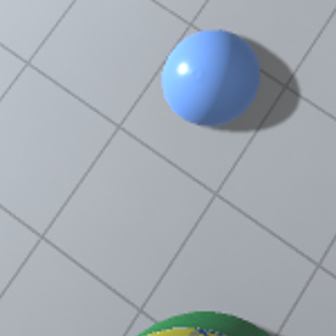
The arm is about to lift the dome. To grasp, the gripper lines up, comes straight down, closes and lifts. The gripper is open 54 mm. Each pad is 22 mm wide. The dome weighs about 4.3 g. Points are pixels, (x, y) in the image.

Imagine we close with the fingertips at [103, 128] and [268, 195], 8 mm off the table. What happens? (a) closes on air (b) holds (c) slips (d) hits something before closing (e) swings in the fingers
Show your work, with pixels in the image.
Way in: clear.
Between the pads: nothing. They close 1 mm to the side of it.
Answer: a
